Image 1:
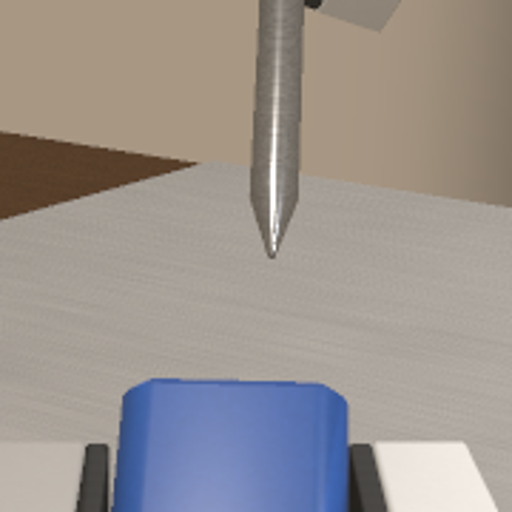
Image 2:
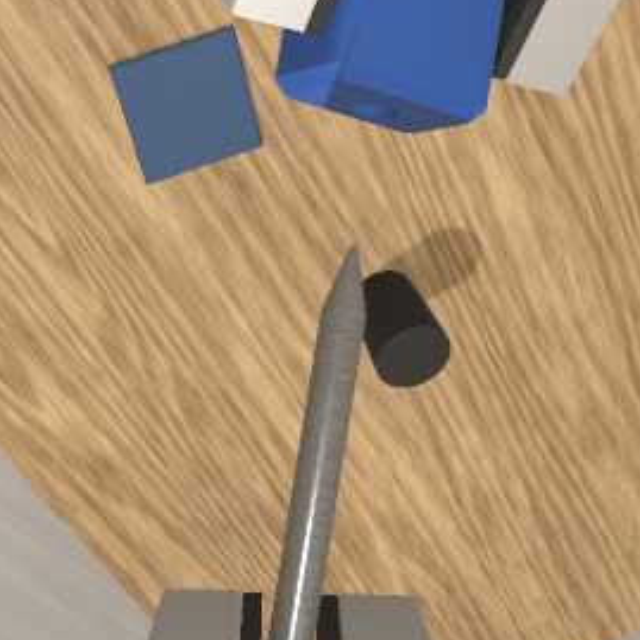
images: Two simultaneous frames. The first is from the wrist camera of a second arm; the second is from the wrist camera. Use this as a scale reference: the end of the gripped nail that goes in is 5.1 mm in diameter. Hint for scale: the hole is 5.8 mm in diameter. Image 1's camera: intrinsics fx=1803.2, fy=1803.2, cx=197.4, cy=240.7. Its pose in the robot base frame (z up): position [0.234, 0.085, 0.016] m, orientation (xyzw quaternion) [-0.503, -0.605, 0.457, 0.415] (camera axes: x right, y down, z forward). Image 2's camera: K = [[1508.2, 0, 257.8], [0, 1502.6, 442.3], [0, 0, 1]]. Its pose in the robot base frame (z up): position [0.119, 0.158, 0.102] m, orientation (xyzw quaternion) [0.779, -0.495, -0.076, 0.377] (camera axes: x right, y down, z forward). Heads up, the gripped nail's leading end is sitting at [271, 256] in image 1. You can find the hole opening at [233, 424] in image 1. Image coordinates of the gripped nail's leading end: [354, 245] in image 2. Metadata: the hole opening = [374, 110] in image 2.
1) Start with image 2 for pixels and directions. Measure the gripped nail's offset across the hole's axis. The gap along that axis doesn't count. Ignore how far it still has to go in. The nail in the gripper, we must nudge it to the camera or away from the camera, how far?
Away from the camera, 6.3 mm.
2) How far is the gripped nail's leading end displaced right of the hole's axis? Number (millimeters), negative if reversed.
0.2
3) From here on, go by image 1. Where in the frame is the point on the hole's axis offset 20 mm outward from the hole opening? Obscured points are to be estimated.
[242, 262]
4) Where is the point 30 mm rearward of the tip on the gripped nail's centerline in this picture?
[280, 43]
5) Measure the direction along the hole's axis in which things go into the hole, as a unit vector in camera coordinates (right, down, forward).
[-0.06, 0.79, -0.61]
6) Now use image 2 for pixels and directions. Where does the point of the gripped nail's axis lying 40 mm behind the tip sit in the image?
[297, 600]
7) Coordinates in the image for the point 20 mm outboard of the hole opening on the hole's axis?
[347, 281]
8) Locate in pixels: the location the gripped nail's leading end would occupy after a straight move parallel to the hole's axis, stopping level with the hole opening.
[378, 97]
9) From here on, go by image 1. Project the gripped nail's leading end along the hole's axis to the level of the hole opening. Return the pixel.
[265, 394]
